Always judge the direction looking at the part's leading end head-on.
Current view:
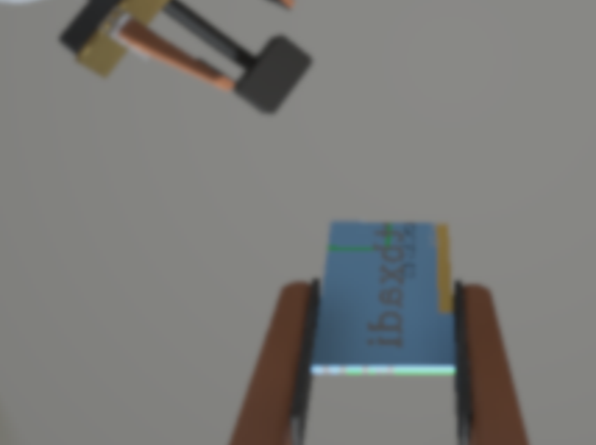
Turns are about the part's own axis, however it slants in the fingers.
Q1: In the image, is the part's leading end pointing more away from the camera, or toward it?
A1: Away

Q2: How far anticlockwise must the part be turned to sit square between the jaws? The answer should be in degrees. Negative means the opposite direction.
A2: 0
